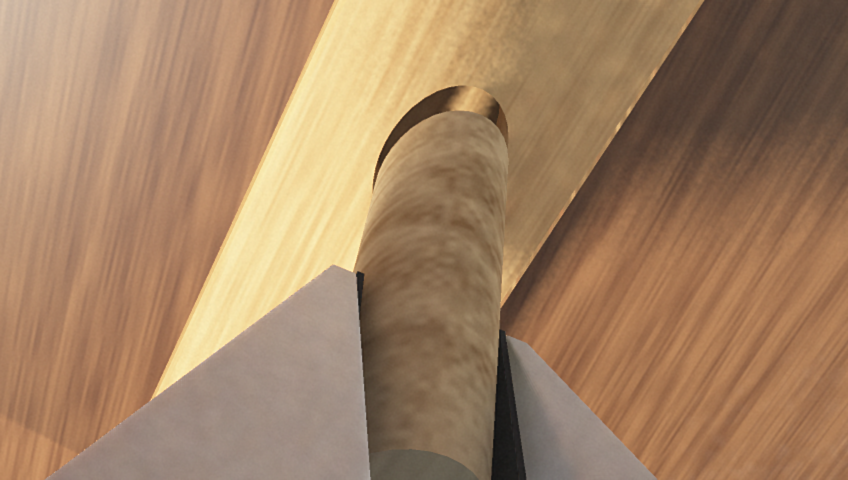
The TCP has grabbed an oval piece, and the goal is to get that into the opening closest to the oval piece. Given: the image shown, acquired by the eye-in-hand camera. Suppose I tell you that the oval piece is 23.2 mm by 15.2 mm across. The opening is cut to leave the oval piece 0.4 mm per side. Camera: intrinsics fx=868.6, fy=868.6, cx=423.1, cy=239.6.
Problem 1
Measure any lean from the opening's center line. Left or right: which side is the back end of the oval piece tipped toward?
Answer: Left

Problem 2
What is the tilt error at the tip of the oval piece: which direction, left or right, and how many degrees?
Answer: Right, 7°

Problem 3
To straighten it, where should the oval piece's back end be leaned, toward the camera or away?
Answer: It should be leaned toward the camera.
